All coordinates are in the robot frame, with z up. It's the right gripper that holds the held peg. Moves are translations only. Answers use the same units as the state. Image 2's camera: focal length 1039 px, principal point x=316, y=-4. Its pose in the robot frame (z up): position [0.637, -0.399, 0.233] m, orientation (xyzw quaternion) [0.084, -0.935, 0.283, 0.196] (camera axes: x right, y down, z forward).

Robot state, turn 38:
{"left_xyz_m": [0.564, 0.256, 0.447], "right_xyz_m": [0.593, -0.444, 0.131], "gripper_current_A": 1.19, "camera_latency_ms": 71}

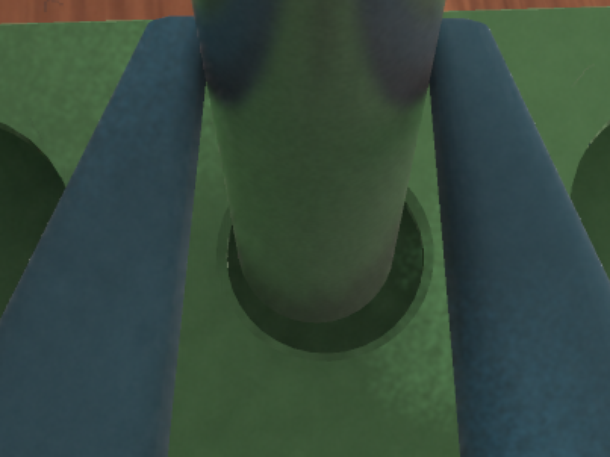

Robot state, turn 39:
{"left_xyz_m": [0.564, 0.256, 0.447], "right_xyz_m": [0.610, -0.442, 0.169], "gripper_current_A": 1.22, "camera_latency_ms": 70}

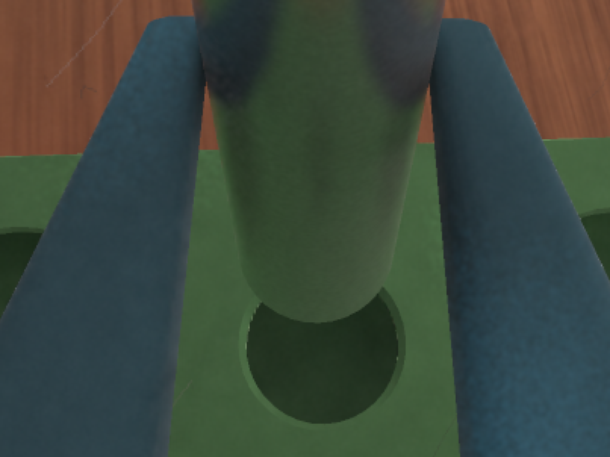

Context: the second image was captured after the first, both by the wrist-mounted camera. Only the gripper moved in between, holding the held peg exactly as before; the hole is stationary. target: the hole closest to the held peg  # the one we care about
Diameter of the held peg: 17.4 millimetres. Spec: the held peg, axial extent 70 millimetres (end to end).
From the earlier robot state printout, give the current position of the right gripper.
[0.610, -0.442, 0.169]

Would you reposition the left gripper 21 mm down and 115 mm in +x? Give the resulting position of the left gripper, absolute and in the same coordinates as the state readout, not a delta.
[0.679, 0.256, 0.426]

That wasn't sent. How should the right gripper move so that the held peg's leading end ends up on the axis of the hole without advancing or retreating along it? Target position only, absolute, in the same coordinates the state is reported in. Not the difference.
[0.609, -0.442, 0.169]

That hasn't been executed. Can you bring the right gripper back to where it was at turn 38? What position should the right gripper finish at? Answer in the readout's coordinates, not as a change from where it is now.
[0.593, -0.444, 0.131]
